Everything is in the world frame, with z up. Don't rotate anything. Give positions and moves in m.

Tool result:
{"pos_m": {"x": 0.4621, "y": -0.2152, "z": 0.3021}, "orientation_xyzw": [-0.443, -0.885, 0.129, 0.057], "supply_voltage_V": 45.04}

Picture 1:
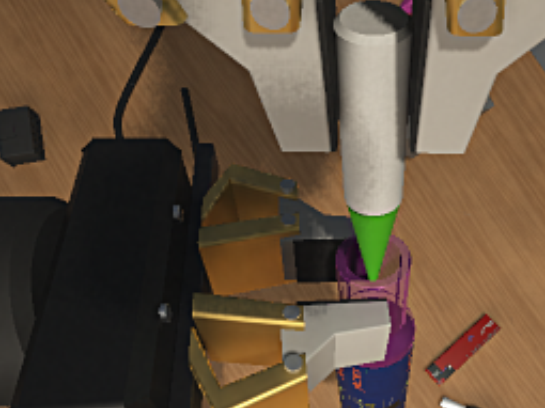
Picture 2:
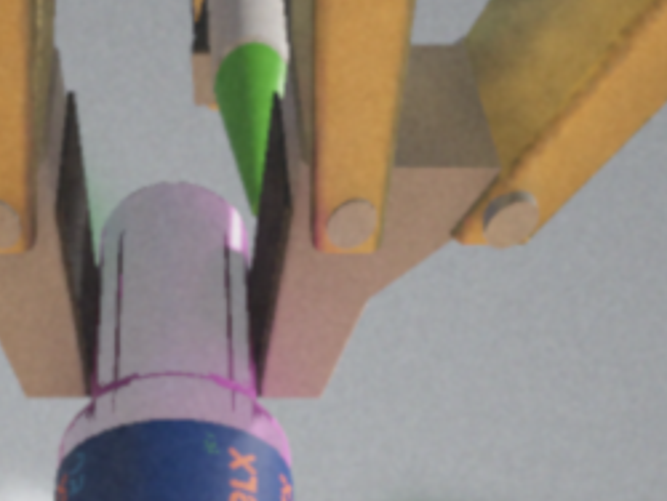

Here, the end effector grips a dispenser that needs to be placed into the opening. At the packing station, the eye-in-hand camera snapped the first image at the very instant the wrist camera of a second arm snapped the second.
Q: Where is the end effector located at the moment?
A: {"x": 0.4621, "y": -0.2152, "z": 0.3021}
